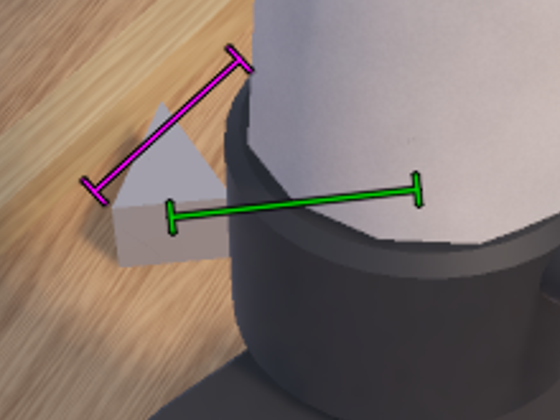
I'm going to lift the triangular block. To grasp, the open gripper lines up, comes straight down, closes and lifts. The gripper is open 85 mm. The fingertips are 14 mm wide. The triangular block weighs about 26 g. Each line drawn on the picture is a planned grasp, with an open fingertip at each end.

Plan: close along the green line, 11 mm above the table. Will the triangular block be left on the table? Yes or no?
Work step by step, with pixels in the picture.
Open fingertips: (171, 217) and (417, 189)
Way in: a finger hits the triangular block at (164, 165).
Answer: Yes
